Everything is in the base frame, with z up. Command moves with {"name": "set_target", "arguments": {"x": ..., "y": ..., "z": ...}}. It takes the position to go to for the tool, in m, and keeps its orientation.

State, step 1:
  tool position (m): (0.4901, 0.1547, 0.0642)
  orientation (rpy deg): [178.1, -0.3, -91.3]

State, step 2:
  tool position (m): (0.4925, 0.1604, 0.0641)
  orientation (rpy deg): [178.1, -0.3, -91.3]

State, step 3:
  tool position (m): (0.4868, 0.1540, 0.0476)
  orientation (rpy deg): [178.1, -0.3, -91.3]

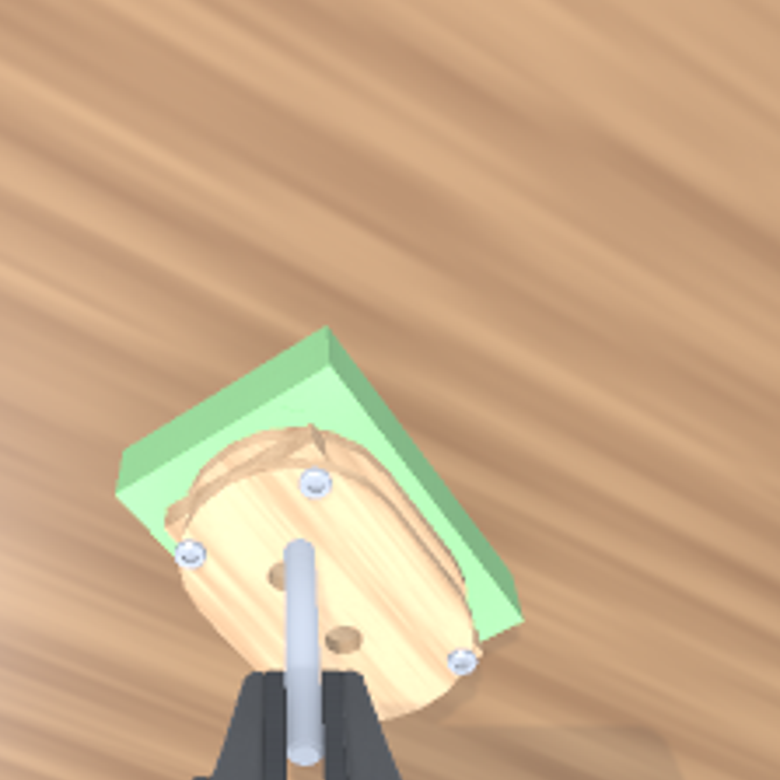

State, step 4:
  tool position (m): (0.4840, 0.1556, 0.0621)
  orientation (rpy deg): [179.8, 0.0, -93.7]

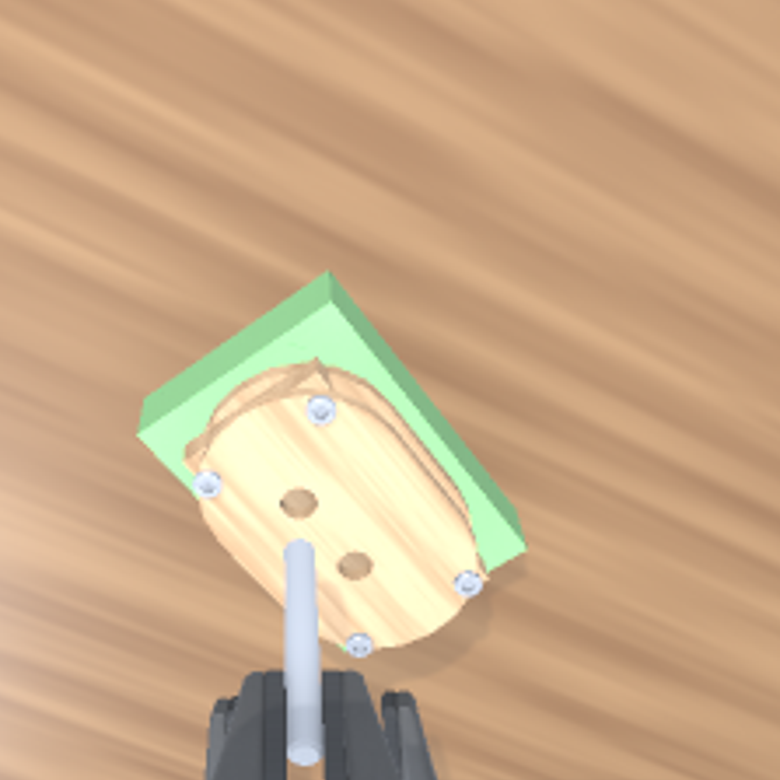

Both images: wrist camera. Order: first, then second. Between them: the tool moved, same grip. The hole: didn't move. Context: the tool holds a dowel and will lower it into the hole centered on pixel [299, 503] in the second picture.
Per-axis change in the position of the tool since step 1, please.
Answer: (-0.0061, 0.0009, -0.0021)
